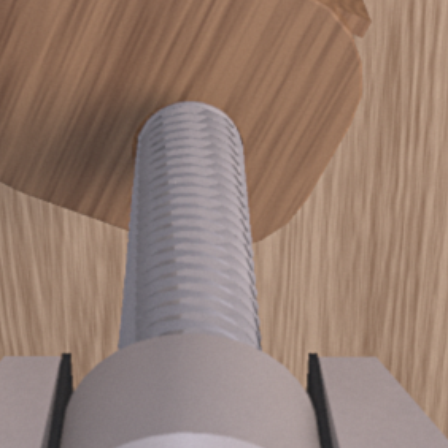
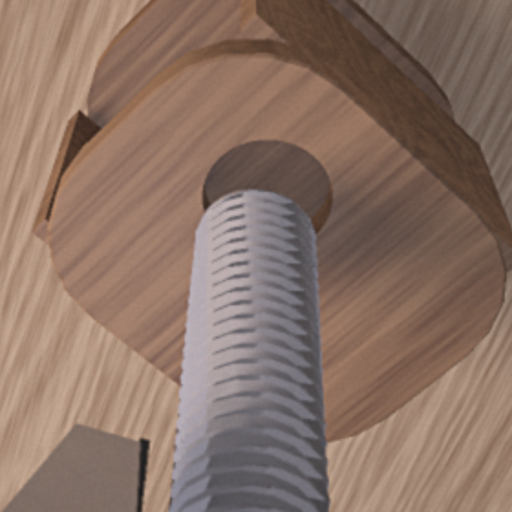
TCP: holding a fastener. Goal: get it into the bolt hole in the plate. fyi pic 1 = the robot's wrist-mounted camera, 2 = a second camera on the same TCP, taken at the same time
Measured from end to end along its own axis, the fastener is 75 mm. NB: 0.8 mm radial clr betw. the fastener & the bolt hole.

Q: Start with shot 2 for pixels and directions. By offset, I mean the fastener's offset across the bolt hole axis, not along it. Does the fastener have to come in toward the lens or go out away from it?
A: in
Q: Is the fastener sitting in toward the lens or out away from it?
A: out
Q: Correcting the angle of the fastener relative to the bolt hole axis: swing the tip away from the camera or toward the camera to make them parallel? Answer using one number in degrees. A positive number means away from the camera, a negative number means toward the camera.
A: 2
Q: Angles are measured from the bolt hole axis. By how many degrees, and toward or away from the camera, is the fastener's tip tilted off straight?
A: 2 degrees, toward the camera.
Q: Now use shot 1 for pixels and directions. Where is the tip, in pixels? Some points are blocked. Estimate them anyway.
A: (189, 145)
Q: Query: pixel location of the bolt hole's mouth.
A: (187, 150)
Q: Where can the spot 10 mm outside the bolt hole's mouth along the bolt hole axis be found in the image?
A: (187, 185)
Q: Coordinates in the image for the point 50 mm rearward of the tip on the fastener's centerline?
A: (189, 365)
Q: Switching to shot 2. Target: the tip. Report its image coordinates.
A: (255, 236)
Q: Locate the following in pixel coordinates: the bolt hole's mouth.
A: (267, 198)
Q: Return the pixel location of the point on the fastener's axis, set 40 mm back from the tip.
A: (250, 452)
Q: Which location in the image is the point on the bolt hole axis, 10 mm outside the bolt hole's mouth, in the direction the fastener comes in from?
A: (268, 236)
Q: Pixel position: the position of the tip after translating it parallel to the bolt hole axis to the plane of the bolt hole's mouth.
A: (255, 219)
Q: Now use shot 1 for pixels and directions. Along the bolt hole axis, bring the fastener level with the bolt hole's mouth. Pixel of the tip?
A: (189, 130)
